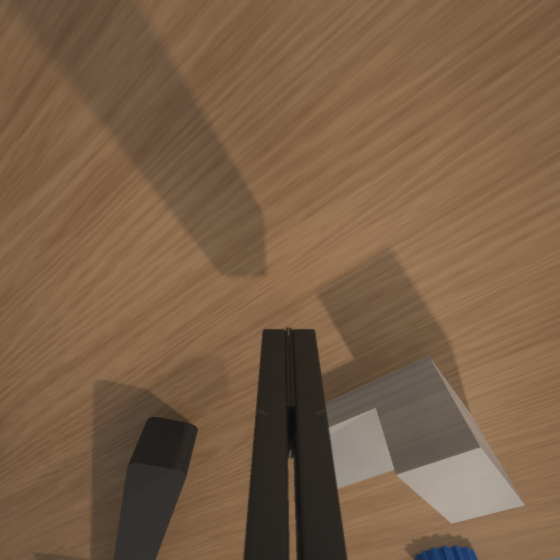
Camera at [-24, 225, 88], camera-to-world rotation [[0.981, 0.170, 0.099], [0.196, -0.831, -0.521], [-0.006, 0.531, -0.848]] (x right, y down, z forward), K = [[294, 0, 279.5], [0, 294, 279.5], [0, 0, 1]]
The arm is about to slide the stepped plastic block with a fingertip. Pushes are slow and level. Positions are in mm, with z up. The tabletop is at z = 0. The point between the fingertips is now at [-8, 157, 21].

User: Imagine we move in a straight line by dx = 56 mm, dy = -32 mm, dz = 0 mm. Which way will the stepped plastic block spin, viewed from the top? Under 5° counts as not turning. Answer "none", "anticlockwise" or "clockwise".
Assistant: clockwise

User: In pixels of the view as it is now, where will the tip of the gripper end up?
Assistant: [410, 430]
